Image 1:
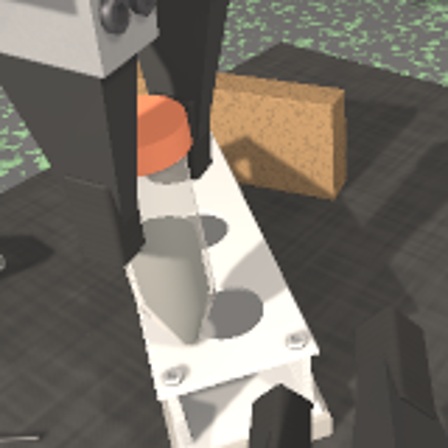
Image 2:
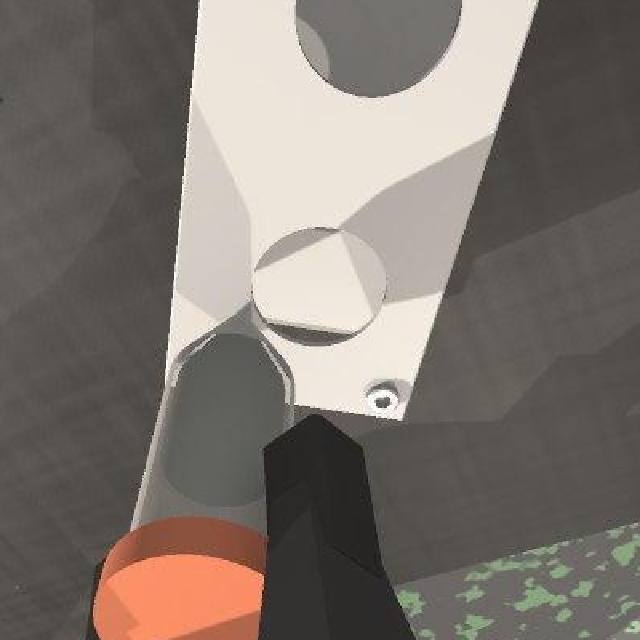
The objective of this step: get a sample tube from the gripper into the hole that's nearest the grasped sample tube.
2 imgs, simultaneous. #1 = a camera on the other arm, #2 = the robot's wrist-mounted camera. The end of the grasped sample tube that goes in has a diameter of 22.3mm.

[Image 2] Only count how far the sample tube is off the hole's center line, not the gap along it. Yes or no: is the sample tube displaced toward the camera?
No
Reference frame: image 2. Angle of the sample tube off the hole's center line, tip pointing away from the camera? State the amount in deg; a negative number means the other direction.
0.5
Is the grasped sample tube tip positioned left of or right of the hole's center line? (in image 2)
Left
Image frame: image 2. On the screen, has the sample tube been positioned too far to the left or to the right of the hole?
It has been positioned too far to the left.
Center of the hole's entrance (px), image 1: (225, 311)
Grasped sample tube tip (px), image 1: (191, 340)
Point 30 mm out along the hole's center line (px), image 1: (210, 238)
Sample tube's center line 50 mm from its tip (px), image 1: (150, 205)
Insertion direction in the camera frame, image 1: [0.02, 0.69, 0.72]
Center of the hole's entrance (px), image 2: (318, 289)
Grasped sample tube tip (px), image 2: (239, 327)
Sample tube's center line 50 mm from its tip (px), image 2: (213, 506)
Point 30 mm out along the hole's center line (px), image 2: (318, 384)
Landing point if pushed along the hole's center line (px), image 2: (240, 324)
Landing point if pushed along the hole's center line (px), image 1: (191, 343)
